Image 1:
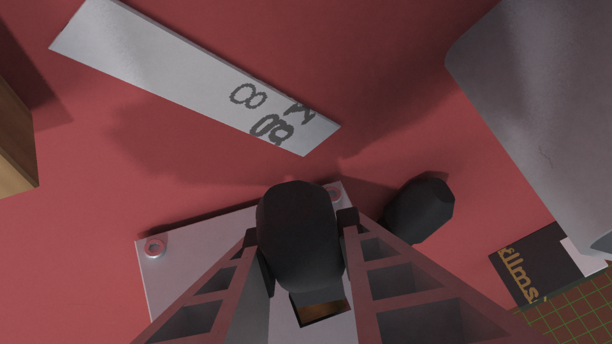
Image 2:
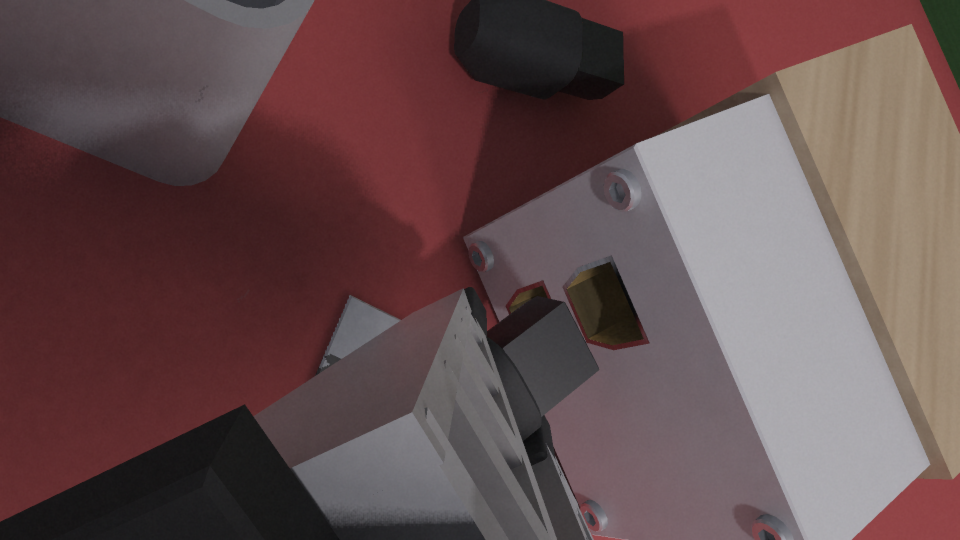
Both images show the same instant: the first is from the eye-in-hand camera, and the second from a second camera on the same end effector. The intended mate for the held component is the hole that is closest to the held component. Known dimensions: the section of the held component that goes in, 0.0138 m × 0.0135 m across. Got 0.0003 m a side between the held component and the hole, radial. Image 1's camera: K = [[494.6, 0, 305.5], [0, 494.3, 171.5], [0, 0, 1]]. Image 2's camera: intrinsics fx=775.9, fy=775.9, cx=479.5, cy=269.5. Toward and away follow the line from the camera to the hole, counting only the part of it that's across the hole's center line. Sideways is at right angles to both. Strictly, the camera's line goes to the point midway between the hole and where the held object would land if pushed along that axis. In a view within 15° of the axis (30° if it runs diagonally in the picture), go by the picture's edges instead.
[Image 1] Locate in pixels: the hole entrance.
(315, 293)
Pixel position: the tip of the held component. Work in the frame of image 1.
(318, 280)
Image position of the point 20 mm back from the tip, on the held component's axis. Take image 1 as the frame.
(304, 243)
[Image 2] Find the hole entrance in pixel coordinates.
(601, 307)
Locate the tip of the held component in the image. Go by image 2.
(560, 329)
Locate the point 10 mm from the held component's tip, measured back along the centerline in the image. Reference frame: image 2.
(515, 363)
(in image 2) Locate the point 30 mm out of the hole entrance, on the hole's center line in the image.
(463, 378)
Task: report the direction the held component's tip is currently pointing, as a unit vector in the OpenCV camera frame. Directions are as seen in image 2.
[0.77, -0.54, 0.33]
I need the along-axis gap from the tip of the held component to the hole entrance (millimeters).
9.8
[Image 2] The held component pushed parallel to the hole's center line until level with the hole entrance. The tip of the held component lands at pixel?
(601, 307)
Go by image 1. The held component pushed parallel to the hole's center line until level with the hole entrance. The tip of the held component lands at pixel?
(315, 293)
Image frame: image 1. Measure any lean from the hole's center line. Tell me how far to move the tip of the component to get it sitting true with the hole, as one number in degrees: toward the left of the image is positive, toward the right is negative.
15°
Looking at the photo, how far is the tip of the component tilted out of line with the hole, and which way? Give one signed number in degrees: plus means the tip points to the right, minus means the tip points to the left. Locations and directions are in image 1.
15°
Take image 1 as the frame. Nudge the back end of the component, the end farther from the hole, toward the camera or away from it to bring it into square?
Toward the camera
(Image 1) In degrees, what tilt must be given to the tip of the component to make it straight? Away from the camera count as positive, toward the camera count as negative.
+3°
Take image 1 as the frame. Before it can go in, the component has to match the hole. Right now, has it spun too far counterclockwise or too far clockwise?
clockwise
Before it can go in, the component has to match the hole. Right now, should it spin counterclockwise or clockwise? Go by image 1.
counterclockwise
